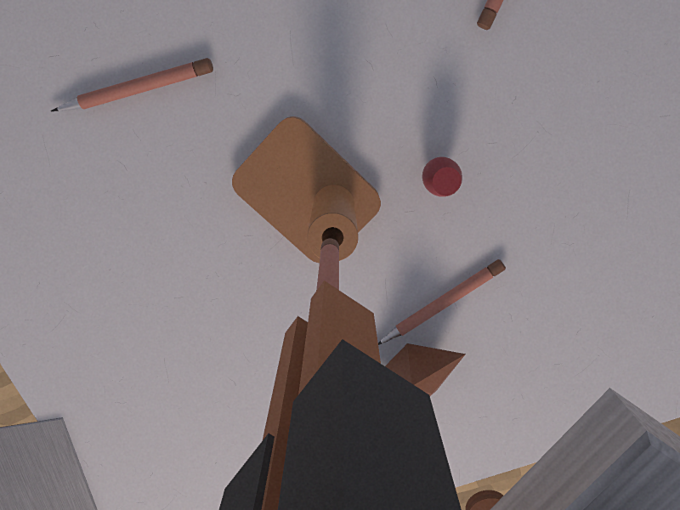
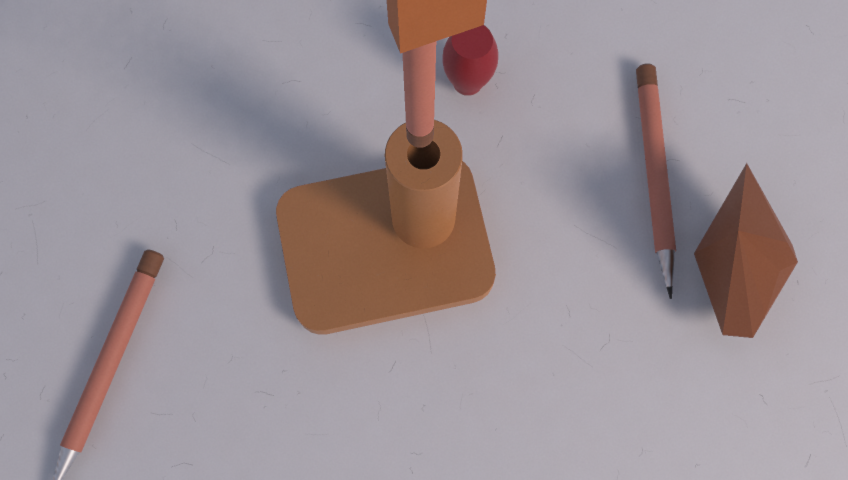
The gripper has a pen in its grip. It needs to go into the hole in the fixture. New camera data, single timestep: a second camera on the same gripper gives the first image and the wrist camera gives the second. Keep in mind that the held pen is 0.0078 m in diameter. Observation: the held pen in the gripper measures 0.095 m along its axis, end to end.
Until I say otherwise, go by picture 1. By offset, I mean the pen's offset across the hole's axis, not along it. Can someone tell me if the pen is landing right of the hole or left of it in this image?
It's landing left of it.
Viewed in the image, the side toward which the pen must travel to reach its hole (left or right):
Right
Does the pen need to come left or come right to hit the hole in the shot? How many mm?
Right, 1.0 mm
